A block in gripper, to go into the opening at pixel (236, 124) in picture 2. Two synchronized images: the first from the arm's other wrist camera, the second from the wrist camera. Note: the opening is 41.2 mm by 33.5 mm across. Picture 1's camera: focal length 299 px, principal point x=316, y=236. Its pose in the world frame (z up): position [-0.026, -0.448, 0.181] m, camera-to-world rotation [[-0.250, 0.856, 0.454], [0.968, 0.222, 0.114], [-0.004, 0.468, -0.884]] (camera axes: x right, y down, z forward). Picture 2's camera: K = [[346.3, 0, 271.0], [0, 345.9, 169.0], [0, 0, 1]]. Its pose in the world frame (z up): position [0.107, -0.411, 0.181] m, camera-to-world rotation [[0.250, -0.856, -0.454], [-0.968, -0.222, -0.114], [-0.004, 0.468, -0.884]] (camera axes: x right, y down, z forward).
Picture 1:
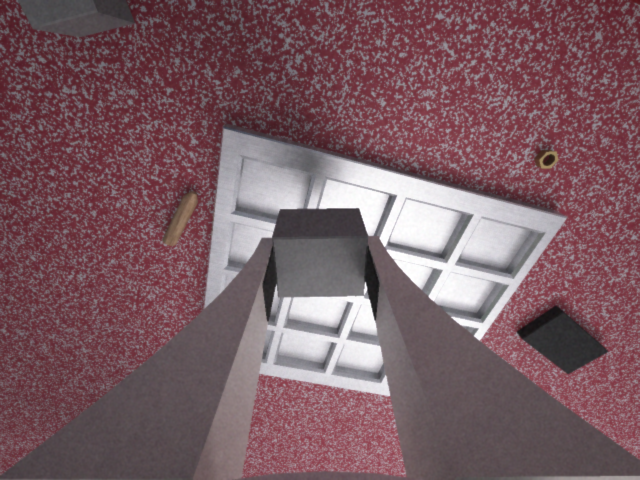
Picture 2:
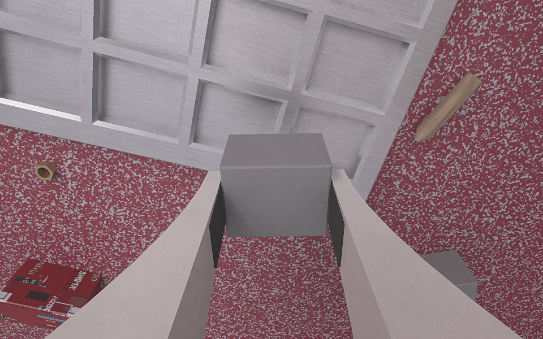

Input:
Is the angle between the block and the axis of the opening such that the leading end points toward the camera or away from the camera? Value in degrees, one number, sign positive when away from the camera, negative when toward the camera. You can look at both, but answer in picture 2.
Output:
0
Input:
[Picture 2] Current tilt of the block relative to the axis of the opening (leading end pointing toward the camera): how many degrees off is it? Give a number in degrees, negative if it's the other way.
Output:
0
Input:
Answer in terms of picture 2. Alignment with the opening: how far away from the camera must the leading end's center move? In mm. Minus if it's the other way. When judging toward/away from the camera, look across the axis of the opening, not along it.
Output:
-2.0
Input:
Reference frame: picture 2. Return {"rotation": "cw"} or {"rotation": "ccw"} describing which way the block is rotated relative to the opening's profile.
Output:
{"rotation": "ccw"}
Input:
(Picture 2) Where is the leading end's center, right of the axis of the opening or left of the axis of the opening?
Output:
Right
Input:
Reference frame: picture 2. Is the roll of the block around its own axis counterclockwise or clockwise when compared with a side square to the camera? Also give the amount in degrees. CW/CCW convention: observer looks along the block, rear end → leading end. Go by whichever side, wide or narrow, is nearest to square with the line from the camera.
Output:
0 degrees
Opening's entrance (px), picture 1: x=352, y=214
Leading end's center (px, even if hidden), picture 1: x=320, y=235
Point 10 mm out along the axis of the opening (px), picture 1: x=353, y=220
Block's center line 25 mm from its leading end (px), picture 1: x=320, y=263
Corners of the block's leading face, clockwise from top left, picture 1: x=281, y=209, x=357, y=208, x=355, y=259, x=285, y=260
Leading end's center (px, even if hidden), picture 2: x=275, y=165
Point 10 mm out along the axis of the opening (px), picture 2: x=234, y=131
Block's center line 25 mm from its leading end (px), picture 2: x=276, y=196
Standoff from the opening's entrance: 37.6 mm
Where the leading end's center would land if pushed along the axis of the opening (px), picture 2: x=275, y=132
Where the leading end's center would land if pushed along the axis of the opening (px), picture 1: x=319, y=206
